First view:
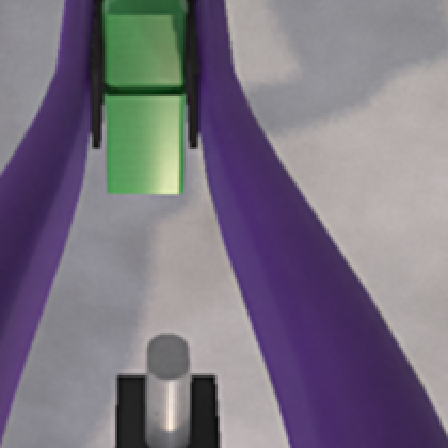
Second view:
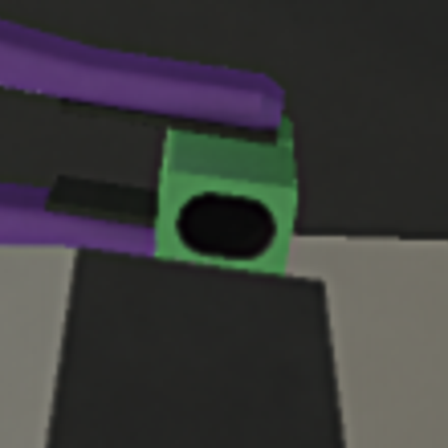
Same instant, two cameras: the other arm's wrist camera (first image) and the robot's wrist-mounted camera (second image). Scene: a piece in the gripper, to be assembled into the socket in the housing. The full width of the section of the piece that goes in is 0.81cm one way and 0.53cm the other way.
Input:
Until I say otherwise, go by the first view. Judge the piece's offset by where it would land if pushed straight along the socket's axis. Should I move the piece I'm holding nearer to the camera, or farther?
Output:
I should move it farther.
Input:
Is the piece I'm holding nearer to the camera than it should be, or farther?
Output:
It's nearer than it should be.
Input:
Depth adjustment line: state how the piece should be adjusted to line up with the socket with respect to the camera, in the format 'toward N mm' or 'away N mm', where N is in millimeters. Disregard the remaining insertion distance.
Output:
away 3 mm
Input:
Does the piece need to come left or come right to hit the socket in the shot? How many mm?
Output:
Left, 3 mm
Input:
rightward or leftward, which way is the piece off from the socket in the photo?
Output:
rightward
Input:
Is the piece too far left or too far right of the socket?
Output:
right
